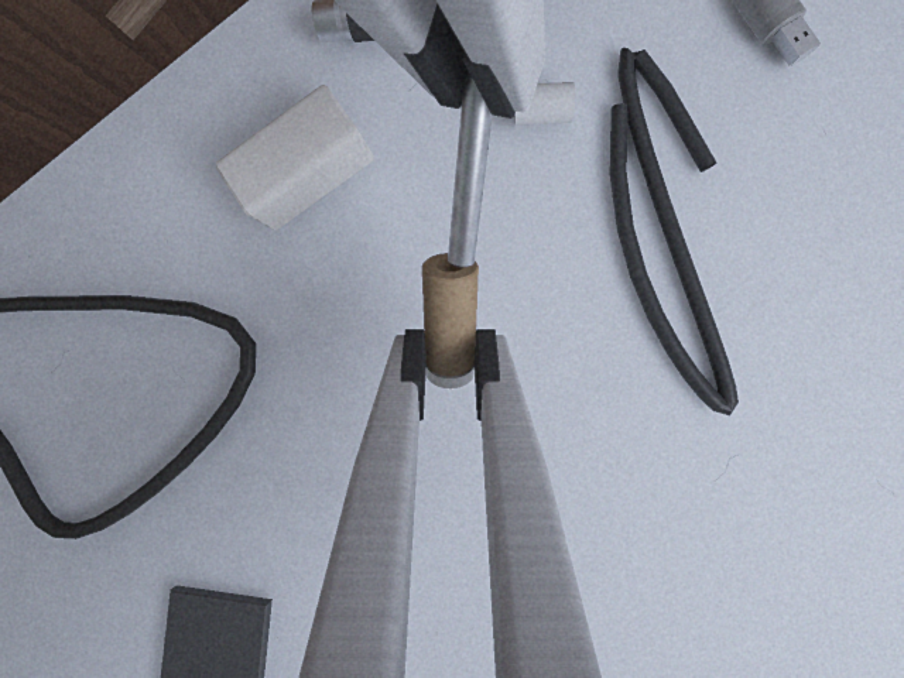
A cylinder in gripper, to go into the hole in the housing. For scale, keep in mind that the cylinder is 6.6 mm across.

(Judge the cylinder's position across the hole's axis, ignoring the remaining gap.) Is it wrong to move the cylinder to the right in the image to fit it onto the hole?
Yes

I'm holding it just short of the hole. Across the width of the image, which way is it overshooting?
To the right.

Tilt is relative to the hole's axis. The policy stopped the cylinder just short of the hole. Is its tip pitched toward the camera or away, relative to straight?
Its tip is pitched toward the camera.

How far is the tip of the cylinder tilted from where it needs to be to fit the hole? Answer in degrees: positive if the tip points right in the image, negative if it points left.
-5°

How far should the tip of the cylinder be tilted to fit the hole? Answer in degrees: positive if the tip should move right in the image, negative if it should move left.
+5°

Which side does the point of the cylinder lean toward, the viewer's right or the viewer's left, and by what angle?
The viewer's left, 5°
